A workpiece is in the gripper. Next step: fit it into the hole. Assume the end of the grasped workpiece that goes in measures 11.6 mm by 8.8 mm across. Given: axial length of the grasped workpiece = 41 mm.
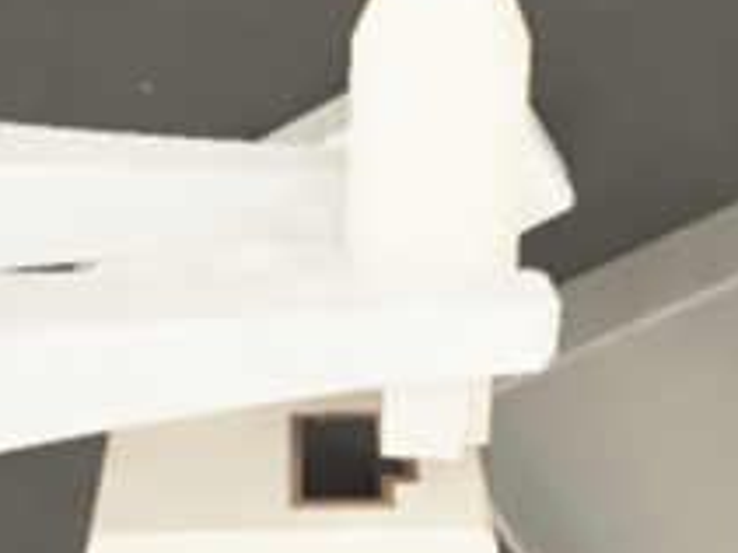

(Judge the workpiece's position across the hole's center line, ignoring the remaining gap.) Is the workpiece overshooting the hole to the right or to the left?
right

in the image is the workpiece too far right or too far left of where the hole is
too far right

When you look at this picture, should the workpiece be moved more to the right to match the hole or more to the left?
left

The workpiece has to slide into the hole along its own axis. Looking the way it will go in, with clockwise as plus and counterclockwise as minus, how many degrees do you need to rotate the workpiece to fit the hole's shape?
-8°

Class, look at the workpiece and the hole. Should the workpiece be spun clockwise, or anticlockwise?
anticlockwise

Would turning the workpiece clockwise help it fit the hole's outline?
No.

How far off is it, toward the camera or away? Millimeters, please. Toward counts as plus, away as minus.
-2.8 mm

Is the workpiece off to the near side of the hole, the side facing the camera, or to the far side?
far

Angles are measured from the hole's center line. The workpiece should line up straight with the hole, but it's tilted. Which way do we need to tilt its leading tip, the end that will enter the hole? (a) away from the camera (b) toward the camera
a

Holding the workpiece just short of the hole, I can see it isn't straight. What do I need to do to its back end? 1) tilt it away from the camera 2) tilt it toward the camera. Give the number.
2
